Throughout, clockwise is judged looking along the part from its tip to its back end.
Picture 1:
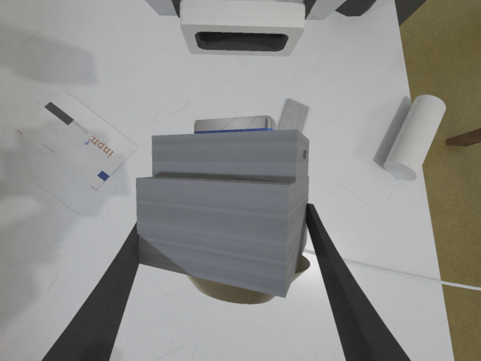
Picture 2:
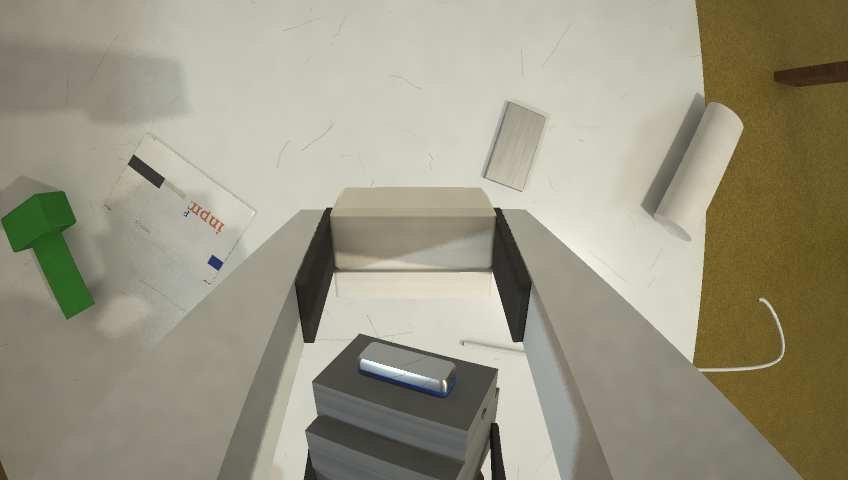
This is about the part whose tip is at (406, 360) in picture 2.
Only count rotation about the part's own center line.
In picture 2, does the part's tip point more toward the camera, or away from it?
Toward
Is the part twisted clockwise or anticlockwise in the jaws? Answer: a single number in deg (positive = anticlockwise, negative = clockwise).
-25
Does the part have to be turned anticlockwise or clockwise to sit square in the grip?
Anticlockwise
